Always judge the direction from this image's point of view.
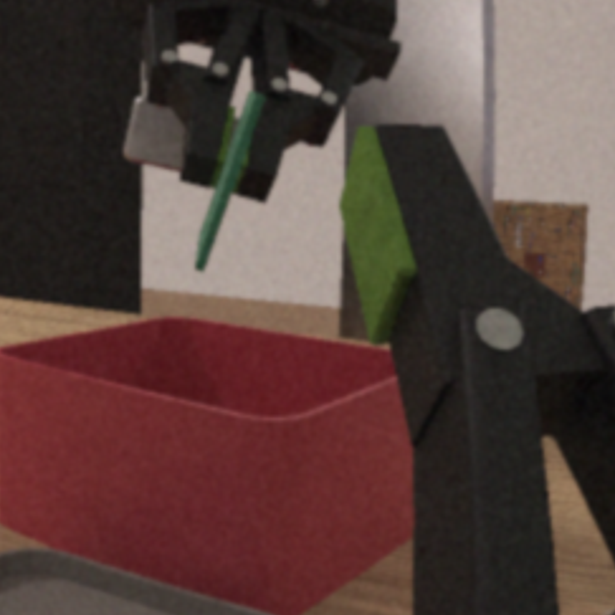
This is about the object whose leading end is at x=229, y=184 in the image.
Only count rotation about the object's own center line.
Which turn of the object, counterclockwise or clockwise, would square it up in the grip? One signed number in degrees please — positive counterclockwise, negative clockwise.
+4.5
